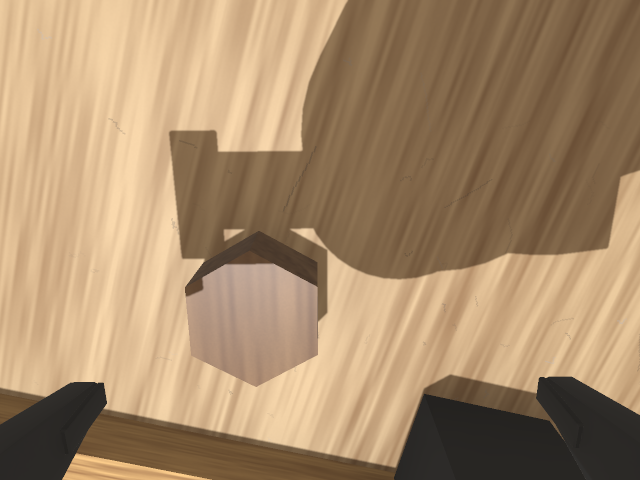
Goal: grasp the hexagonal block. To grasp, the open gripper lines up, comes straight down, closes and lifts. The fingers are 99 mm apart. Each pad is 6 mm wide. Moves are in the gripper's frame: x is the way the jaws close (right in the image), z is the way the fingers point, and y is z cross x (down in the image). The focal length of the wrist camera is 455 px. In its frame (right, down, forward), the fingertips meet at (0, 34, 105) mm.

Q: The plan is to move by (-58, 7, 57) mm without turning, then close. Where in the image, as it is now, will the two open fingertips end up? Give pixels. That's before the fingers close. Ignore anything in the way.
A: (16, 316) and (296, 313)

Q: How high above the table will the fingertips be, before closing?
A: 12 mm

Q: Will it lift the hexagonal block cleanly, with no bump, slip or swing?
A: No

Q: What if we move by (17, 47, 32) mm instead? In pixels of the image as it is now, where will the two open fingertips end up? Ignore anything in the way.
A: (222, 457) and (525, 454)

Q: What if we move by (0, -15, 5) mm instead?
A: (106, 323) and (534, 318)

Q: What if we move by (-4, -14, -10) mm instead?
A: (52, 361) and (546, 356)

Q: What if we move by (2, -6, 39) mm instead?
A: (166, 297) and (487, 293)

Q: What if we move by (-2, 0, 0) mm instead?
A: (95, 392) and (526, 387)

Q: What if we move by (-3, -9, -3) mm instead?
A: (81, 363) and (533, 358)
